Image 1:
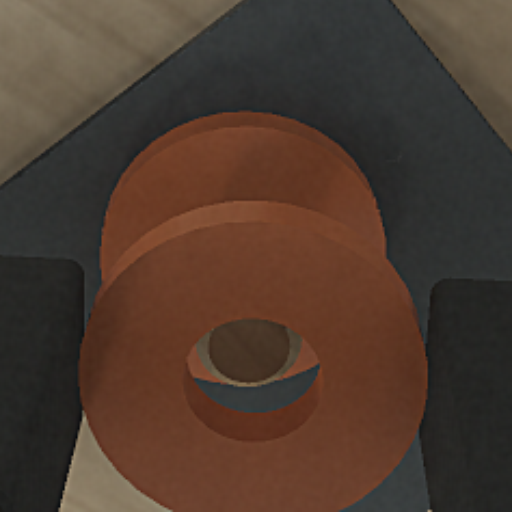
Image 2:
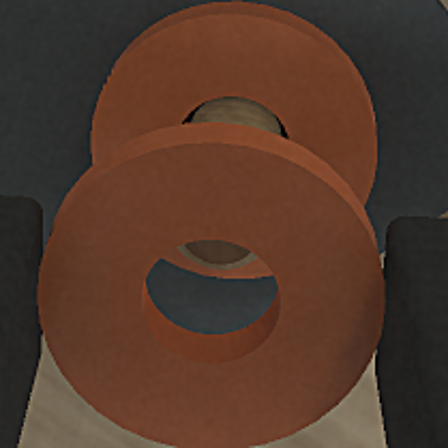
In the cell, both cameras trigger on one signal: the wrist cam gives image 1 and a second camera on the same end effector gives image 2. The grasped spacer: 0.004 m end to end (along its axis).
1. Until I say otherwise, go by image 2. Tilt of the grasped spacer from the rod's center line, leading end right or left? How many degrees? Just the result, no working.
4 degrees left

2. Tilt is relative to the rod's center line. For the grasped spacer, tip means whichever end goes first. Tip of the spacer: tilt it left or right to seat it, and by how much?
Right by 4°

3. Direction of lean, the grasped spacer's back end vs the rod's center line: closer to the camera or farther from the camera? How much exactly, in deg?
0 degrees

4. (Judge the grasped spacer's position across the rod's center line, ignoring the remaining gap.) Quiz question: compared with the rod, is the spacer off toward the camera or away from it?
Away from it
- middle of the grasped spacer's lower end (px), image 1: [253, 353]
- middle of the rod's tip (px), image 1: [249, 347]
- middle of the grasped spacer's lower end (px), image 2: [212, 275]
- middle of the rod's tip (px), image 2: [219, 227]
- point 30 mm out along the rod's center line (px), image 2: [183, 438]
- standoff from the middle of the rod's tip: 4.6 mm
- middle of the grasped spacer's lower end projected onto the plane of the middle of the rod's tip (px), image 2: [216, 249]
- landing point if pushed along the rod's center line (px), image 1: [252, 325]
